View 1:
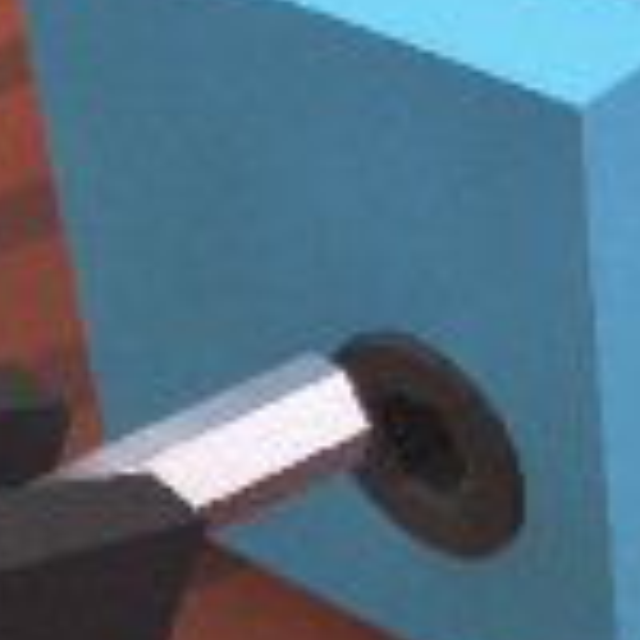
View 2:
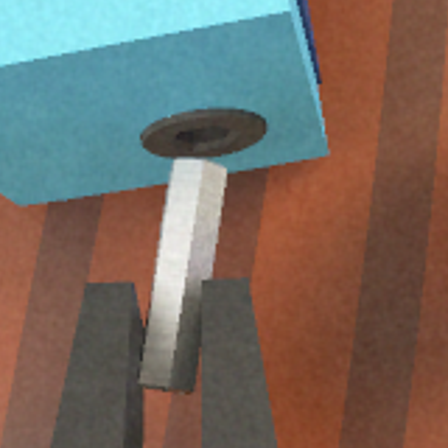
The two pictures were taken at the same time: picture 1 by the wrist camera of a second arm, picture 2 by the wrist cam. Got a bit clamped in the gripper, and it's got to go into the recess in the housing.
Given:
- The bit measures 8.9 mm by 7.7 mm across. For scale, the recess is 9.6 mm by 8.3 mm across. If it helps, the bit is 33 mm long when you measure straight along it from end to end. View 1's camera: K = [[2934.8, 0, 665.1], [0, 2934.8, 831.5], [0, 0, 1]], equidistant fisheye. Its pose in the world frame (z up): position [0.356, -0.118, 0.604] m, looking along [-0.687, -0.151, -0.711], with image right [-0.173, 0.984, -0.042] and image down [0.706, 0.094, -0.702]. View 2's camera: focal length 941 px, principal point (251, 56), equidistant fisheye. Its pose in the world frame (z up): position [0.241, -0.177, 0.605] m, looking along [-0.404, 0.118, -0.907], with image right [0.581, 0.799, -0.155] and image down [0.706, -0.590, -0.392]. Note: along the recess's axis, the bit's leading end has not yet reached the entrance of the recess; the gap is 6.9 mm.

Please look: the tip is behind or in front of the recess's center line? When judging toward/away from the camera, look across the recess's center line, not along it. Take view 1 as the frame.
in front
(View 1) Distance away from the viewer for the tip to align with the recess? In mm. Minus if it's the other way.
6.6
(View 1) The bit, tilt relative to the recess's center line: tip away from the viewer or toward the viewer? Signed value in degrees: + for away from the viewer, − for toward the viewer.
-11.0
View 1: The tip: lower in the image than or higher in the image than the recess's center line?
higher
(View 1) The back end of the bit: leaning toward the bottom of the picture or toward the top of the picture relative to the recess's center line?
up
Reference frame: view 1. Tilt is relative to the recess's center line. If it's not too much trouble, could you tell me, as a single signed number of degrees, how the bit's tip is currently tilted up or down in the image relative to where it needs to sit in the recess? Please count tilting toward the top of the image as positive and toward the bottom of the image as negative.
-10.8°
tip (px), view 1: (344, 404)
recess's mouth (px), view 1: (416, 451)
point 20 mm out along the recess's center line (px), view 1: (233, 590)
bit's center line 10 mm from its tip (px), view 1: (226, 458)
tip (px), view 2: (199, 164)
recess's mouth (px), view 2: (204, 139)
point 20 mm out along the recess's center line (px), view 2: (219, 262)
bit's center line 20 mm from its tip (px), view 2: (178, 298)
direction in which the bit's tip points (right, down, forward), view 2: [0.14, -0.92, 0.37]
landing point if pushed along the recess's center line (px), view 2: (194, 120)
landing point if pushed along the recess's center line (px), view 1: (407, 358)
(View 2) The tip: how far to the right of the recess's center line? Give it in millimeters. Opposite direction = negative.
-1.2
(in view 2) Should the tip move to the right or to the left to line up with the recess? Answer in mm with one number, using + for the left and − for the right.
-1.2
